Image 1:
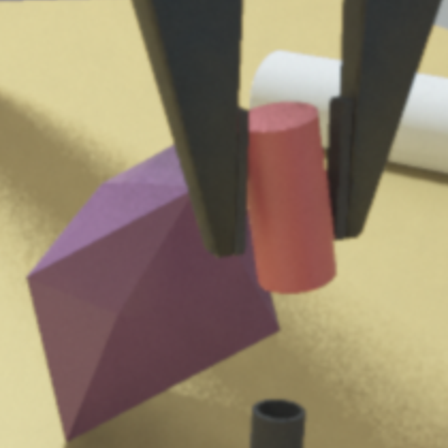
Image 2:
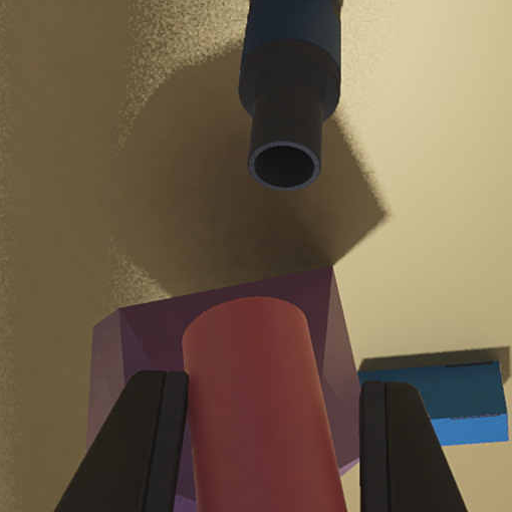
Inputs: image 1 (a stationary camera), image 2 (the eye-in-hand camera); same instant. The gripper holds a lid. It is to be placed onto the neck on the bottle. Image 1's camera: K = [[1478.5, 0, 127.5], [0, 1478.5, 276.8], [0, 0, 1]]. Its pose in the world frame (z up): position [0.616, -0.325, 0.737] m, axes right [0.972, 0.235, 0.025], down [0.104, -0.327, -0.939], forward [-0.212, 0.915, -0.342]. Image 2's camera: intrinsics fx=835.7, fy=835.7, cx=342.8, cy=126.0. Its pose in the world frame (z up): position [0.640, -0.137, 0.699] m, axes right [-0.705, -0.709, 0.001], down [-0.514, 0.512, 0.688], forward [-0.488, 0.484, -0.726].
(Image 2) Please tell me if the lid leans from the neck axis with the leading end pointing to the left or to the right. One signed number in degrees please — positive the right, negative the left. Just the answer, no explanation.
-12
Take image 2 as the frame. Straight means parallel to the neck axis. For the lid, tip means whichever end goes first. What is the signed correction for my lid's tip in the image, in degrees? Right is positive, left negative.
12°
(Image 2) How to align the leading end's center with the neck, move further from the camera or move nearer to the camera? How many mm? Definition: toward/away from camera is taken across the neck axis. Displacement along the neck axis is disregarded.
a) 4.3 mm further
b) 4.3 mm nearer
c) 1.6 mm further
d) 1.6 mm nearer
d
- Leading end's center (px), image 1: [298, 276]
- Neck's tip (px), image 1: [279, 409]
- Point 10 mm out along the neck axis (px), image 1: [282, 360]
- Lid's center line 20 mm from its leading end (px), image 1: [284, 176]
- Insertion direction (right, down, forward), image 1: [-0.03, 0.94, 0.34]
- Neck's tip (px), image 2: [284, 167]
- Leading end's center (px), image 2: [245, 332]
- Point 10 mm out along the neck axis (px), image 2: [280, 223]
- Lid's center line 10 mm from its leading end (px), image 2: [257, 411]
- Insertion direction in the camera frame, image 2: [0.00, -0.69, 0.73]
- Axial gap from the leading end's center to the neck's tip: 25.5 mm
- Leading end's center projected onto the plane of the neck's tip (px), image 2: [260, 172]
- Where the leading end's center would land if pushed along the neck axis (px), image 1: [289, 403]
